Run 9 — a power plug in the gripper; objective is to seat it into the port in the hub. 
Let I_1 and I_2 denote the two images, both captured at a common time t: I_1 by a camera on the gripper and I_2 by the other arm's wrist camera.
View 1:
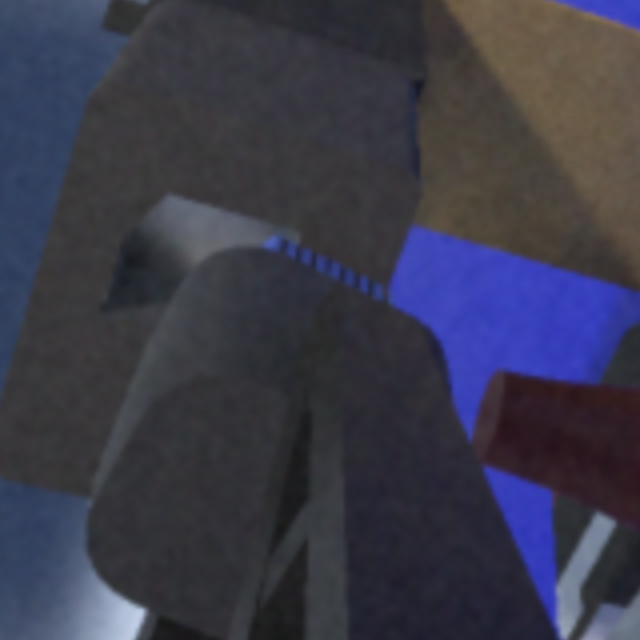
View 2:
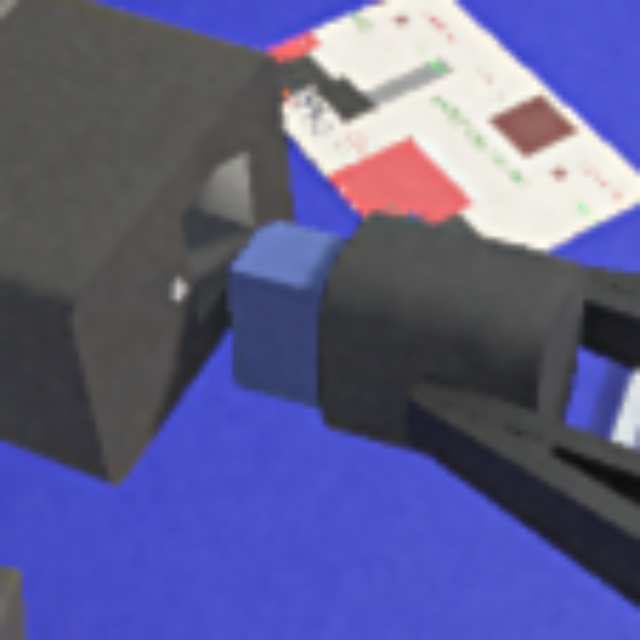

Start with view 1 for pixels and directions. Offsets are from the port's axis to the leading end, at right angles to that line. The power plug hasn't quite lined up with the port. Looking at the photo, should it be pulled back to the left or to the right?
It should be pulled back to the left.

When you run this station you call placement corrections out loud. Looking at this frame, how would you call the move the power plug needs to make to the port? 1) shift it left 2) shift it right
1

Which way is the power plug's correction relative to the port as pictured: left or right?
Left

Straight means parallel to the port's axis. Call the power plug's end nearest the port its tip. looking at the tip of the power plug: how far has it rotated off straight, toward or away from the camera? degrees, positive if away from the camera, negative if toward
+5°

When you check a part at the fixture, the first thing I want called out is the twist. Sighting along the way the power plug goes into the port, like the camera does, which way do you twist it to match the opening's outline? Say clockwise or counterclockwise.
counterclockwise

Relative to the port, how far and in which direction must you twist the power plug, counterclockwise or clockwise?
Twist it 10° counterclockwise.

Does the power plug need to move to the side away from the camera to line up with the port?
No

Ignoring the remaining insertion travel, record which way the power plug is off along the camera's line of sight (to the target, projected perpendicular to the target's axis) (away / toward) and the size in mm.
Away, 1.1 mm

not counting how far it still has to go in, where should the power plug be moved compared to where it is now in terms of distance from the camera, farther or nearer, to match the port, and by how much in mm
nearer, 1.1 mm
